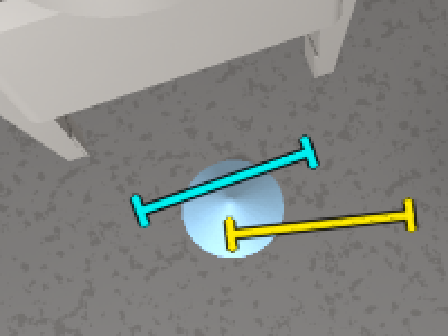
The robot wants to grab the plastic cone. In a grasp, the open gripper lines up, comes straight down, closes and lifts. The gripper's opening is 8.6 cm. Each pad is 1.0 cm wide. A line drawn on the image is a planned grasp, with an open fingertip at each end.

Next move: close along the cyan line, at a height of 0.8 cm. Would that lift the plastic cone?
No.
